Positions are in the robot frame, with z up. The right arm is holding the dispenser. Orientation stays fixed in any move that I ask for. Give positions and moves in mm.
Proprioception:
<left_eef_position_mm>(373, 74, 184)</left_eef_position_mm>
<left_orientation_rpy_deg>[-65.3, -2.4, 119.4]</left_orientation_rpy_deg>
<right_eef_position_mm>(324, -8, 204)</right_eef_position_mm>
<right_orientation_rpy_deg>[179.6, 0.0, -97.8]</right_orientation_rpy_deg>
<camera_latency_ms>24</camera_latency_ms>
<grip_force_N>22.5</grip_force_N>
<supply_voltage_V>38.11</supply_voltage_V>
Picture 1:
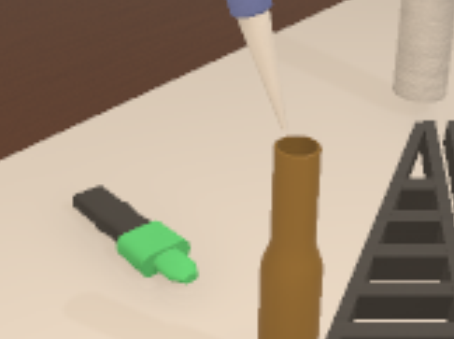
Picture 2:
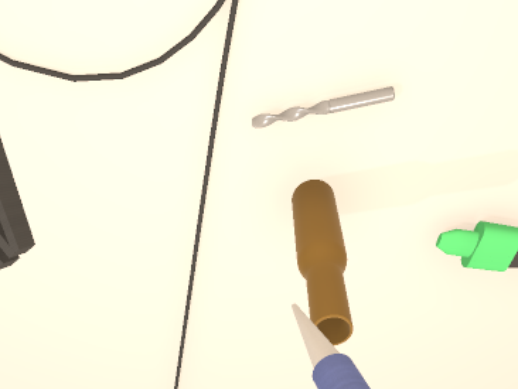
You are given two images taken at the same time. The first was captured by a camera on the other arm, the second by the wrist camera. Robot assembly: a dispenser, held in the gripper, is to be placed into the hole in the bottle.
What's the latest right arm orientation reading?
[179.6, 0.0, -97.8]

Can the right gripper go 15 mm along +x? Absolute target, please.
(339, -8, 204)
